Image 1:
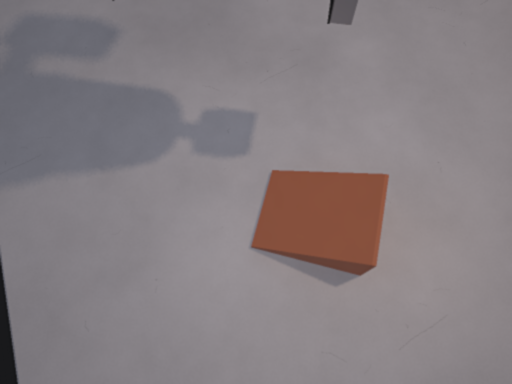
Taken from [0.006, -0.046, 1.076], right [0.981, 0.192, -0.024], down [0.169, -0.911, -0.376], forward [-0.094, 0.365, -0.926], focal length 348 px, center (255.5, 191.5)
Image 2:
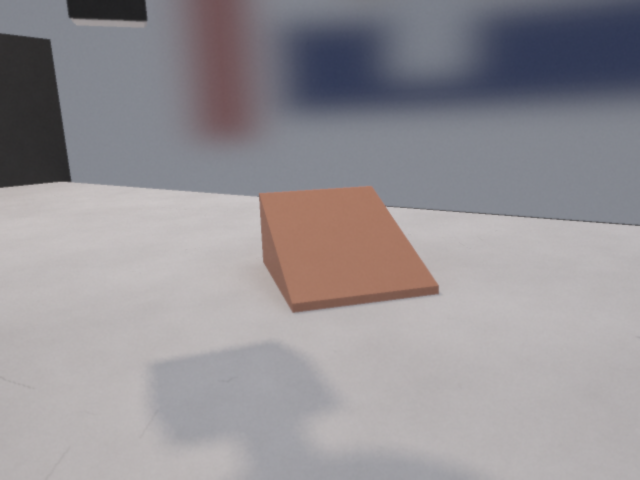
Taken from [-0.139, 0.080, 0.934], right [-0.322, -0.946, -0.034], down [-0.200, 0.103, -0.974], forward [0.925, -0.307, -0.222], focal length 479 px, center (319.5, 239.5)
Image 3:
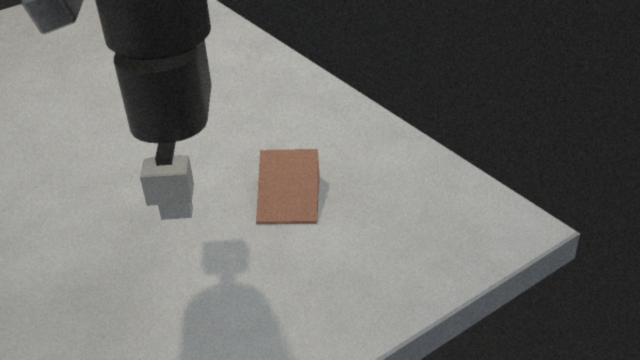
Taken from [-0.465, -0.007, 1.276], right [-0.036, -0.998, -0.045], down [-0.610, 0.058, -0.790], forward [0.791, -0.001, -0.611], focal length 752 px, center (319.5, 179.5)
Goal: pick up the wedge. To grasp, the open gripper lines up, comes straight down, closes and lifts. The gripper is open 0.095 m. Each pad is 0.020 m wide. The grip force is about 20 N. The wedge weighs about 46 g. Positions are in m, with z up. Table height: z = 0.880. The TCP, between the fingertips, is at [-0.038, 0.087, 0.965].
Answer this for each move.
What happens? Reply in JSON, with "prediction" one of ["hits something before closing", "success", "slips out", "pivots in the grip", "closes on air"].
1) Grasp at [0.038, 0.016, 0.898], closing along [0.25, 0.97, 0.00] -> {"prediction": "success"}
